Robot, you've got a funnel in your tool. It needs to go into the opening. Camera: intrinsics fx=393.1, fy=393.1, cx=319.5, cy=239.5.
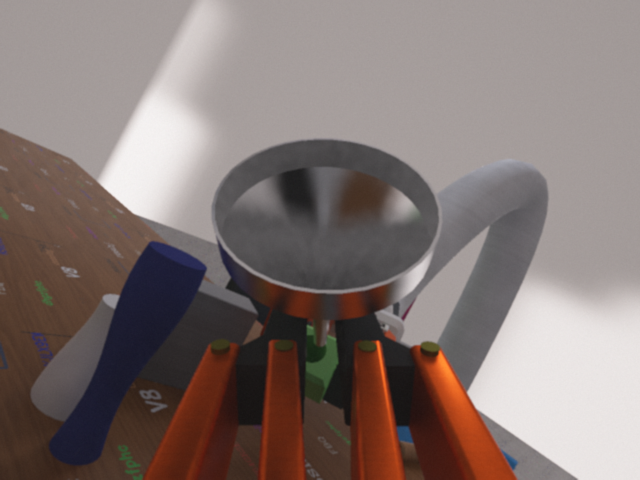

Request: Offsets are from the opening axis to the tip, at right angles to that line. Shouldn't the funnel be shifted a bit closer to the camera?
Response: No
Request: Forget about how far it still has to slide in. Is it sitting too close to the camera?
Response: Yes
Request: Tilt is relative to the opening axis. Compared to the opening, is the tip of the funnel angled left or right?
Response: Right.
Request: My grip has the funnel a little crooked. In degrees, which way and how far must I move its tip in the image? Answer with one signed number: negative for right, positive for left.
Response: 6°
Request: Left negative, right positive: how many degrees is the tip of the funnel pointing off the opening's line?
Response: 6°
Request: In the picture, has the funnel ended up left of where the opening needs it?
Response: No
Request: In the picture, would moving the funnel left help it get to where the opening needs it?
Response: Yes
